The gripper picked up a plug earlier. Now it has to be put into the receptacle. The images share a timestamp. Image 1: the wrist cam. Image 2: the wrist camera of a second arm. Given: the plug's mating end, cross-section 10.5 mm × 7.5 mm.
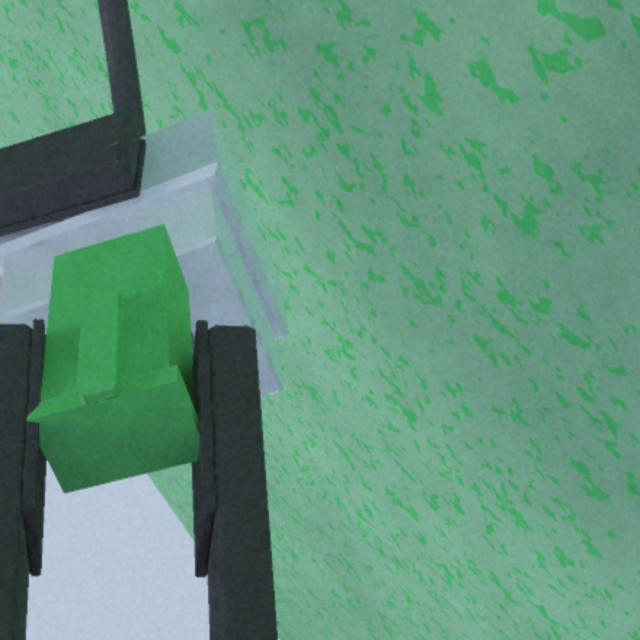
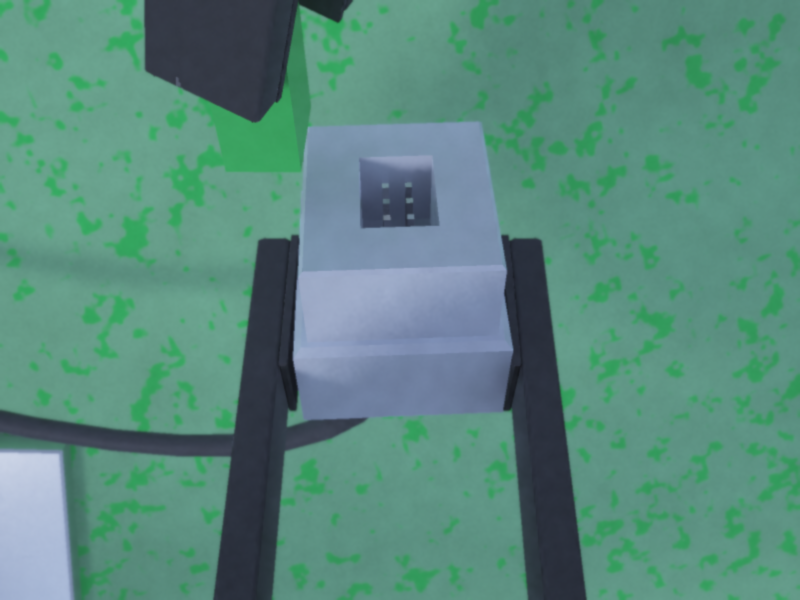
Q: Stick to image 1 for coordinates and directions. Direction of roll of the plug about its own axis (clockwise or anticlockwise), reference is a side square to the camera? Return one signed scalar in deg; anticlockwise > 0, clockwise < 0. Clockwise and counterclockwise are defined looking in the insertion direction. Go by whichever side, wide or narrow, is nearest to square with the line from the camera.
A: 20
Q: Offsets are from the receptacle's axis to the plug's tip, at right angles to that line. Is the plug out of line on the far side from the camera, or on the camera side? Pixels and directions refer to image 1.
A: On the camera side, 13.2 mm.
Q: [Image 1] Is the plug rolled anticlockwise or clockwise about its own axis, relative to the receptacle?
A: Clockwise
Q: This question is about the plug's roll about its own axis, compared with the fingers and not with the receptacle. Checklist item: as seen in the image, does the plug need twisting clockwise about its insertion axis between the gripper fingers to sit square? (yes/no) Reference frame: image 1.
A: Yes
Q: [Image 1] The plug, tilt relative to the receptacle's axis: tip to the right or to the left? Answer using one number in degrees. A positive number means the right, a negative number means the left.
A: 1
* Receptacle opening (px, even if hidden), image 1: (144, 355)
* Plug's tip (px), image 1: (122, 271)
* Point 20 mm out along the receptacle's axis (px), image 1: (149, 489)
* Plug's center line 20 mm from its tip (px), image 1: (119, 408)
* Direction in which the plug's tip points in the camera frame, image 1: [0.02, -0.64, 0.77]
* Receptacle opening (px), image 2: (397, 190)
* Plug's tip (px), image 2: (270, 139)
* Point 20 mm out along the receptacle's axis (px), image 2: (396, 18)
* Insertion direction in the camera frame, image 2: [0.00, 0.65, 0.76]
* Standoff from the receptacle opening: 4.8 mm
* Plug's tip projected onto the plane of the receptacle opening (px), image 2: (275, 175)
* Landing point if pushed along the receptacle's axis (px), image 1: (121, 244)
